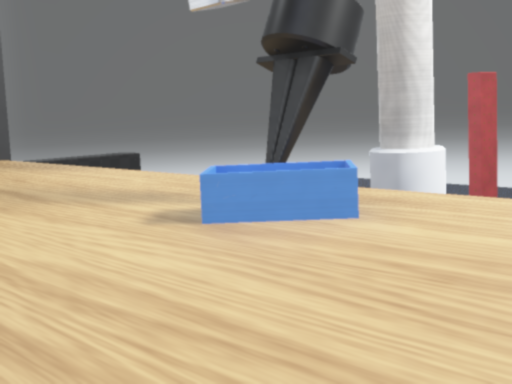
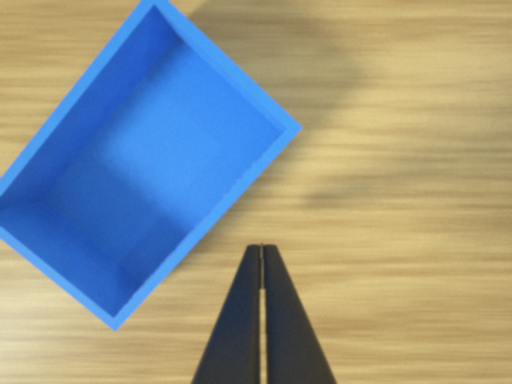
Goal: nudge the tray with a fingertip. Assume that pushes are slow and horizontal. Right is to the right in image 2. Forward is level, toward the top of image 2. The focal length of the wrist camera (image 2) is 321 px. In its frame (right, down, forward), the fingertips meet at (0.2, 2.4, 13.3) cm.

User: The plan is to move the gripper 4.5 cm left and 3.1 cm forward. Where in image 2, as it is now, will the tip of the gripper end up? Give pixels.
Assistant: (150, 173)

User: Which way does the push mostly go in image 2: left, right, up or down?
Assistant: left

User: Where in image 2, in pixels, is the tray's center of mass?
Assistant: (152, 168)

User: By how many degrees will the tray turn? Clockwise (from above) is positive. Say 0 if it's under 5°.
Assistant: 0

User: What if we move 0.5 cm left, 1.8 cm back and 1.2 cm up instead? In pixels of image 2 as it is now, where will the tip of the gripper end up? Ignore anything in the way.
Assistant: (250, 303)

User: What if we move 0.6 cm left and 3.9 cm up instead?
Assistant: (240, 291)

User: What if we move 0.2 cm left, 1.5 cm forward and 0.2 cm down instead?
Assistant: (256, 212)

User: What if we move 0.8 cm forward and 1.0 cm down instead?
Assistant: (261, 223)

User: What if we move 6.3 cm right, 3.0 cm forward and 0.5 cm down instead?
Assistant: (414, 174)

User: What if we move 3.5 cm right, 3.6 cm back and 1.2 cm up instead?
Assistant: (351, 347)
